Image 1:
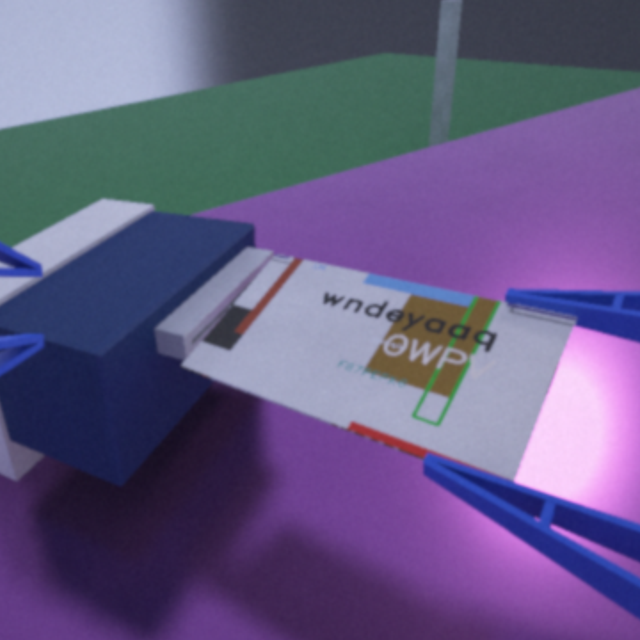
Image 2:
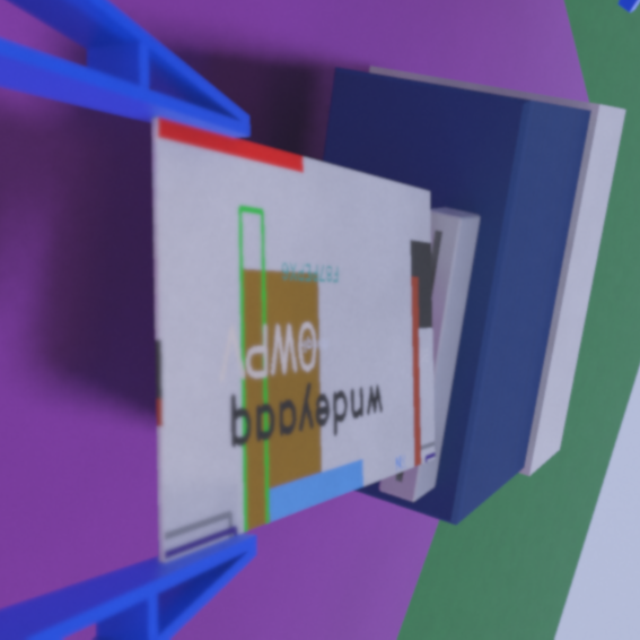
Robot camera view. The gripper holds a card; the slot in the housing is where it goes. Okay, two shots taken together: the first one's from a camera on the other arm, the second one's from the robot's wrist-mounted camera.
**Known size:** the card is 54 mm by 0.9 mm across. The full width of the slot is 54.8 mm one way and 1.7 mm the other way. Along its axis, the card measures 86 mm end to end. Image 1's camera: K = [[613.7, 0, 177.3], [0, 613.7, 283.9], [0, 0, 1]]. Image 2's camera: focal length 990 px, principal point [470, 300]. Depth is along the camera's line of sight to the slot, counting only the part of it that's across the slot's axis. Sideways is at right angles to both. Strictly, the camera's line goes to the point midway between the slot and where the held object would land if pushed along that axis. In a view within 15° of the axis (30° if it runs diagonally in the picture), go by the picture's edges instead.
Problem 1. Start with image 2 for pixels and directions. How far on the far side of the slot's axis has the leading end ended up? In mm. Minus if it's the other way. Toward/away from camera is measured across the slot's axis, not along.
-7.5
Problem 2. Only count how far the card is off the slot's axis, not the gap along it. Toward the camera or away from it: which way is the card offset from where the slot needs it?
Toward
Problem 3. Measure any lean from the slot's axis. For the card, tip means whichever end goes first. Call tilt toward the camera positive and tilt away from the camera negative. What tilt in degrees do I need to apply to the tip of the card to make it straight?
+5°
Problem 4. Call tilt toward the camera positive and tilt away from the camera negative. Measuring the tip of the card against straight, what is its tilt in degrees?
-5°
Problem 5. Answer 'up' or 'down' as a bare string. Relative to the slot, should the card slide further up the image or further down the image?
down
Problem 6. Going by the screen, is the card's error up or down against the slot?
The error is up on the screen.
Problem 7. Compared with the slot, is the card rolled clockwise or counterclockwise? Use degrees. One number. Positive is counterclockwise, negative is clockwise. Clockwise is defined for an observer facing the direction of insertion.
14
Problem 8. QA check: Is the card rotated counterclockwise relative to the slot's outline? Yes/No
Yes
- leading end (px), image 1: [231, 306]
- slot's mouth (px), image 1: [235, 300]
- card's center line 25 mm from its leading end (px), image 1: [304, 326]
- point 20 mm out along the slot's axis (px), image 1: [293, 311]
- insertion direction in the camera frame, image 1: [-0.85, -0.16, 0.51]
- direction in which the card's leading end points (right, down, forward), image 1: [-0.77, -0.21, 0.61]
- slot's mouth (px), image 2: [418, 359]
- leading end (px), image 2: [430, 325]
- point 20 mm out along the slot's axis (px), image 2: [372, 378]
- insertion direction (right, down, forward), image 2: [0.38, -0.13, 0.92]
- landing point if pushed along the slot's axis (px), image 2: [438, 322]
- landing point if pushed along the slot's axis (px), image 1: [221, 304]
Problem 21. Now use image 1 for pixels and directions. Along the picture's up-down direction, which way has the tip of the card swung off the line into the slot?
Upward
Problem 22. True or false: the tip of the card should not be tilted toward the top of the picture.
True
